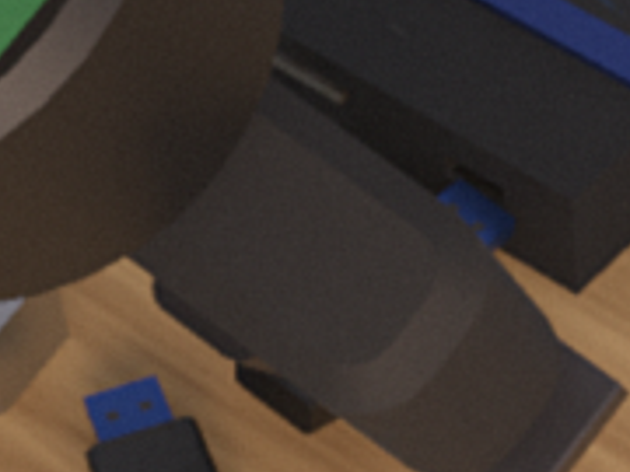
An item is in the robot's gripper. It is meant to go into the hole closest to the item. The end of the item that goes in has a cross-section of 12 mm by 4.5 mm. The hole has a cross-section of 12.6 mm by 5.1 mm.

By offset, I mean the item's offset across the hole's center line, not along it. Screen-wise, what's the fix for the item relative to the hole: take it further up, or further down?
Take it further up on the screen.
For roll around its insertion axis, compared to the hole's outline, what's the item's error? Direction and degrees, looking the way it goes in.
Clockwise 10.3°
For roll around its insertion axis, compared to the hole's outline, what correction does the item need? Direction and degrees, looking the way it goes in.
Counterclockwise 10.3°
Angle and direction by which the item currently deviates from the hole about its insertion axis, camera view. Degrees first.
10.3° clockwise
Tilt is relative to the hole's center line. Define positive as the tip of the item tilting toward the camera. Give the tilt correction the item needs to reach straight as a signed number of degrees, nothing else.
2.2
